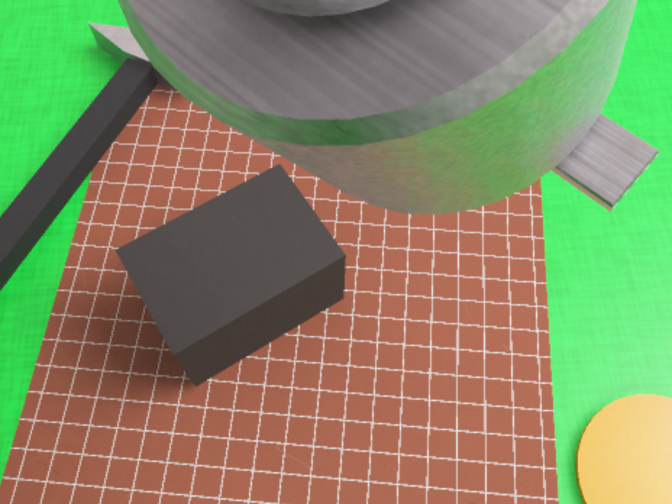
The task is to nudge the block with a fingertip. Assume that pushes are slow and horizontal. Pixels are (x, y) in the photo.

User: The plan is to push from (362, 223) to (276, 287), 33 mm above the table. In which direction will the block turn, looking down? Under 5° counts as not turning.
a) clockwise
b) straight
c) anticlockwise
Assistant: a
